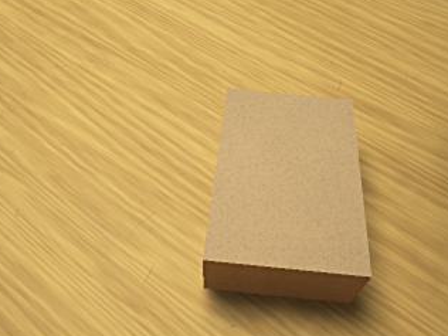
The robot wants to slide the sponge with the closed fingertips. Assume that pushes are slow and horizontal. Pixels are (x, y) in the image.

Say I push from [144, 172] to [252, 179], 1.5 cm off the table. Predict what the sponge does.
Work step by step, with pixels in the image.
In the image, it goes mostly right.
The center of mass is at [283, 186].
The push's line passes through the center of mass.
Pushing right, through the center of mass, slides it with almost no turn.
Answer: It slides along with almost no turn.
